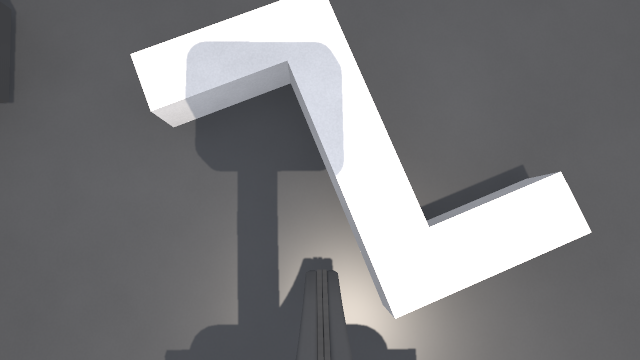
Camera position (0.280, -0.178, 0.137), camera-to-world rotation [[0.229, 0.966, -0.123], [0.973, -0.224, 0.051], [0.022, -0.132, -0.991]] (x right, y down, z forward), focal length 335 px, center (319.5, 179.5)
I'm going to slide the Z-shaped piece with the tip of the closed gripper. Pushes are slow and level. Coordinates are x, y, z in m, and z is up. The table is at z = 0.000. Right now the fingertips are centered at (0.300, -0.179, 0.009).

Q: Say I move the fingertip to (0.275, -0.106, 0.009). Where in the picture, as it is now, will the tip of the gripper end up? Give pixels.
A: (488, 167)

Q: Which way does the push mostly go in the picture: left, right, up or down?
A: right

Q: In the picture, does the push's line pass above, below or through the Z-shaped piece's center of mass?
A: Below it

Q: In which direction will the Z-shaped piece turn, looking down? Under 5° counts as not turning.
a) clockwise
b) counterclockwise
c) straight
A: b

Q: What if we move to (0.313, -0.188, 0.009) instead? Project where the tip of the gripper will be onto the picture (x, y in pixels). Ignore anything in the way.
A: (308, 319)
